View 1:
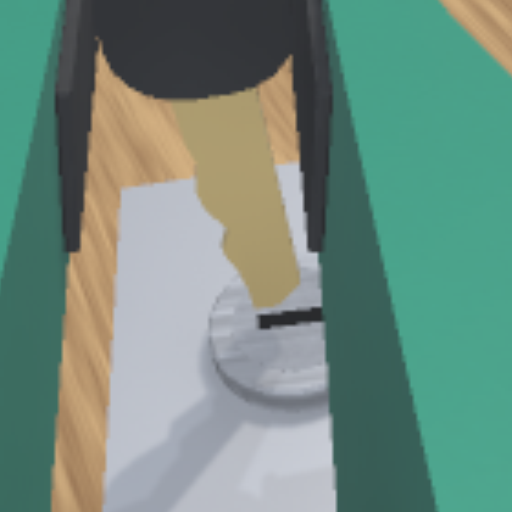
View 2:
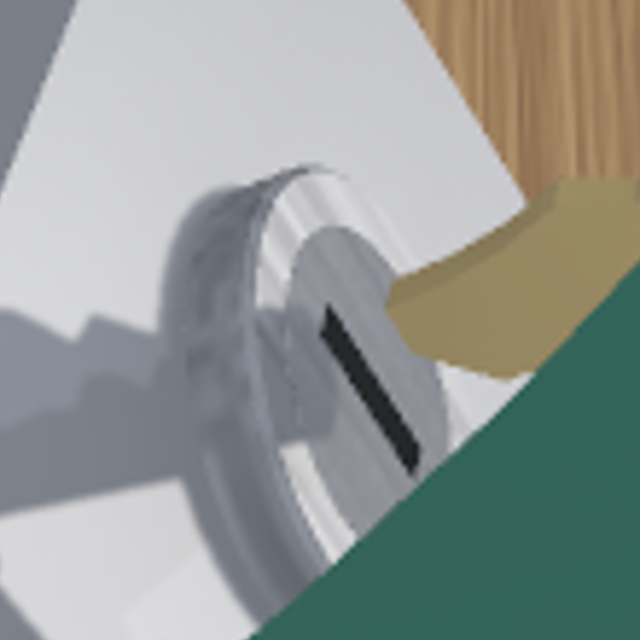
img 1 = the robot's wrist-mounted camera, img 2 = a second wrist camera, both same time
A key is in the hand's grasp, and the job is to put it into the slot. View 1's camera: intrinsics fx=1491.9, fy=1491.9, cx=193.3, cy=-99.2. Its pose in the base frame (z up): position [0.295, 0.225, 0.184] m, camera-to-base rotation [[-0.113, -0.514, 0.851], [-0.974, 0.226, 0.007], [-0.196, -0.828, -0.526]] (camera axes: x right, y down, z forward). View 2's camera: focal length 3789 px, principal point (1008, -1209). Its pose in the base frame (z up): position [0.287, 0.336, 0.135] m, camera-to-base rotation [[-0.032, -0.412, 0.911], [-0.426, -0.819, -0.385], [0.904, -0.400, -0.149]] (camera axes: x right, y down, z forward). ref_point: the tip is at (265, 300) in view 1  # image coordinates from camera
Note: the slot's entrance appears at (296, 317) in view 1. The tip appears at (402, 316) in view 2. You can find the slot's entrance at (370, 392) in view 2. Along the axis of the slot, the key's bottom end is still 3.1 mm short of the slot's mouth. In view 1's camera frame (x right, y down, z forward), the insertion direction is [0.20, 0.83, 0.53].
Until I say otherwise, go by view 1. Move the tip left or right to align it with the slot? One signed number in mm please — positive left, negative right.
-3
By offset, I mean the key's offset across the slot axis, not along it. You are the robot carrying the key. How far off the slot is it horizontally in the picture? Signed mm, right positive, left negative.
-3 mm
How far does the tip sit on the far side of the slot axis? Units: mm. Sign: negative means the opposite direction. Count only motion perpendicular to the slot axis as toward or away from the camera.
+1
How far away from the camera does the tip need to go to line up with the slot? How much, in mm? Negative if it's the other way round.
-1
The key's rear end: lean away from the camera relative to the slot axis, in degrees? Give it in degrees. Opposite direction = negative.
-1
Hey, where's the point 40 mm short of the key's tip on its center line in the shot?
(194, 16)
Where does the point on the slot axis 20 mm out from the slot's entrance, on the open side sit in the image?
(265, 185)
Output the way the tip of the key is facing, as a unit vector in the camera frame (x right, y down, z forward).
[0.20, 0.82, 0.54]
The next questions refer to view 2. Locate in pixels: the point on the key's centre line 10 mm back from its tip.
(605, 240)
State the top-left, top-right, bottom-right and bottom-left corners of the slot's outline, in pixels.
(327, 300), (421, 448), (413, 483), (318, 334)
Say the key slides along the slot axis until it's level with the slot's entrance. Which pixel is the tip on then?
(340, 340)
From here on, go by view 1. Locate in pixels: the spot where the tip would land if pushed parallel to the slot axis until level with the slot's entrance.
(270, 319)
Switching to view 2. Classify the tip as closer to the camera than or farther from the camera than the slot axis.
Closer
